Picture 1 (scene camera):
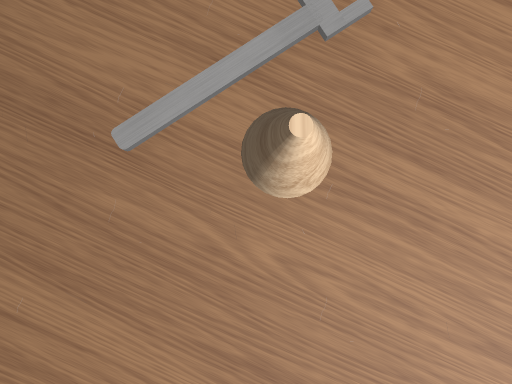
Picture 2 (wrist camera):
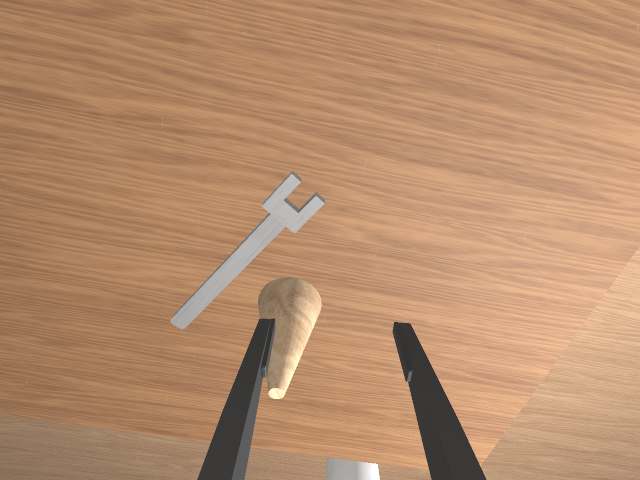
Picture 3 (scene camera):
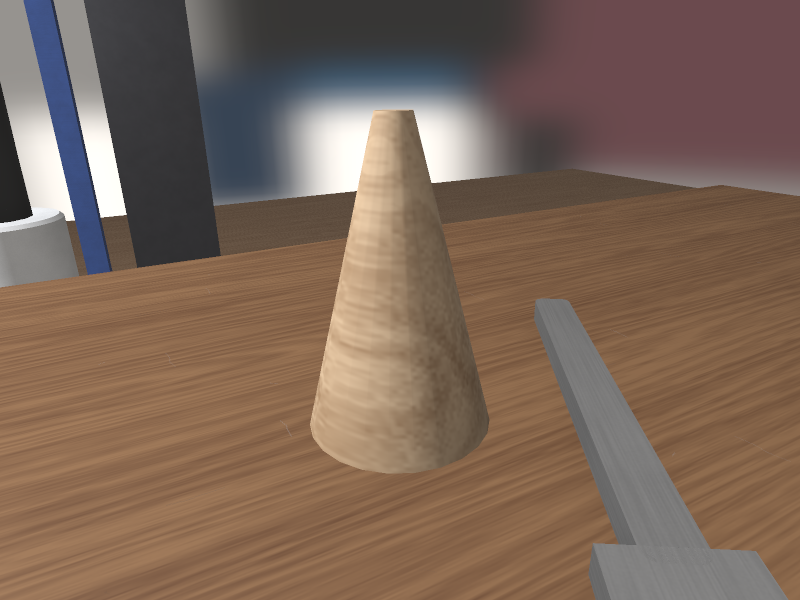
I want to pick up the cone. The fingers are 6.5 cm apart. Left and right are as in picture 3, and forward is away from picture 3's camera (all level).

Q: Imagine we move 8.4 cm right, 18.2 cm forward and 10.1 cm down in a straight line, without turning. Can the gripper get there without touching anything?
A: Yes
